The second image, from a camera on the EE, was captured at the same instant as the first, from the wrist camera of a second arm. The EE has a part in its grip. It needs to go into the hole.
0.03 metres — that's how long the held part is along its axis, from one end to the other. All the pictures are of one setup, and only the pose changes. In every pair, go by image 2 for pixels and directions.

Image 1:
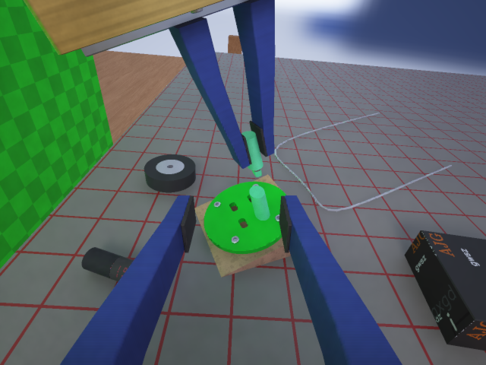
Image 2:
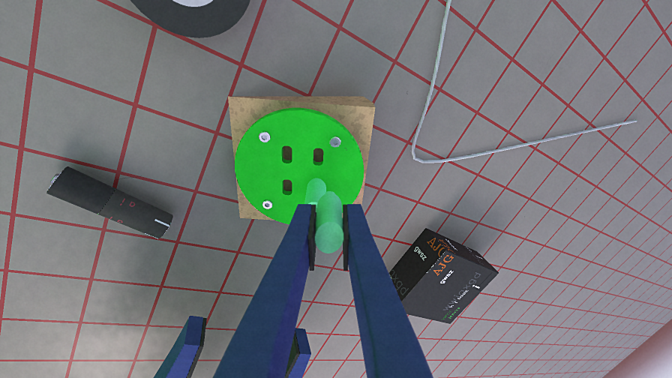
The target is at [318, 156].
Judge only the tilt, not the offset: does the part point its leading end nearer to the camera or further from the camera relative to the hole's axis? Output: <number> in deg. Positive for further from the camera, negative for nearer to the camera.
6.2
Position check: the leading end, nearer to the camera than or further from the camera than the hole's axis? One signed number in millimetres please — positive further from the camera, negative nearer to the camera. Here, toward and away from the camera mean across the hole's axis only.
7.9
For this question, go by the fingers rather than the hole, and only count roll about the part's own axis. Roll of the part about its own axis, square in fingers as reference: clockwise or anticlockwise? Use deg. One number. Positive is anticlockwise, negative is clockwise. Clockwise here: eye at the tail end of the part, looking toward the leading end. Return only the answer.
-7.7
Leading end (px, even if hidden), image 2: [329, 200]
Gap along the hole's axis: 28.6 mm

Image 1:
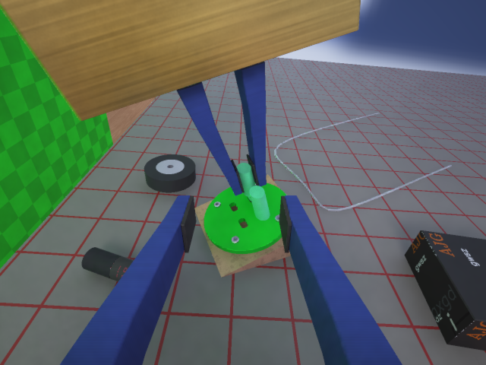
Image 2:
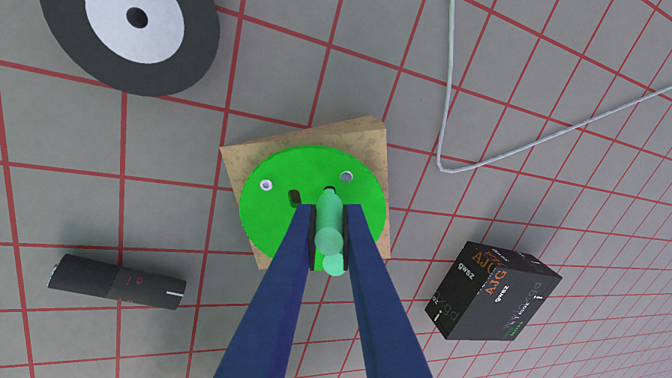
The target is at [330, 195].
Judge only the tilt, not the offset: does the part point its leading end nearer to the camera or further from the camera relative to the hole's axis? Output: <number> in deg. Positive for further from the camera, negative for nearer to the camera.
-0.5
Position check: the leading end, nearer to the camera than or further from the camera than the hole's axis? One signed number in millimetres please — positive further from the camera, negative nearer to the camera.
0.1
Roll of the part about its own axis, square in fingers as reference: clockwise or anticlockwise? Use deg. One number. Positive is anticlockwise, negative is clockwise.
6.6
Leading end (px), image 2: [329, 197]
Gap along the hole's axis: 1.5 mm

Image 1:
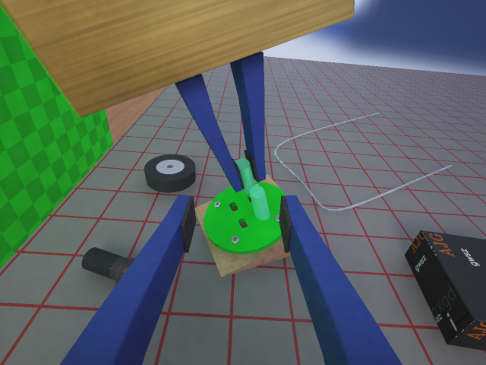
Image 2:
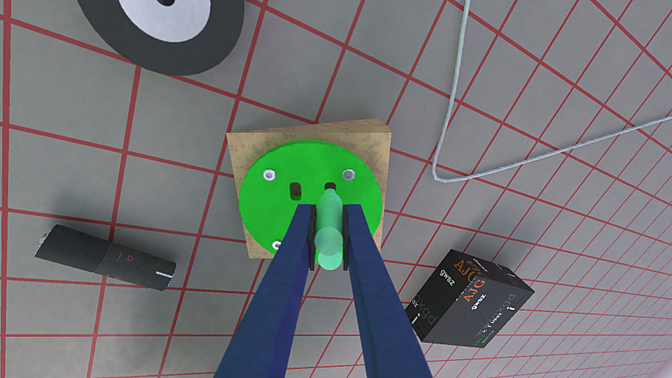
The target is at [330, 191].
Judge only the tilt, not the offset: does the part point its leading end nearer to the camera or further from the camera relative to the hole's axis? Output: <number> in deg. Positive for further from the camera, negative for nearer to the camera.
0.0
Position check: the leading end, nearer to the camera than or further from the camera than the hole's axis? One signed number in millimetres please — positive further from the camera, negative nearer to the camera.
0.0
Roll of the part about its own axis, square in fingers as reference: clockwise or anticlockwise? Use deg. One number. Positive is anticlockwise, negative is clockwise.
0.0
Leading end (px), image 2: [330, 197]
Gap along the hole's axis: 5.3 mm
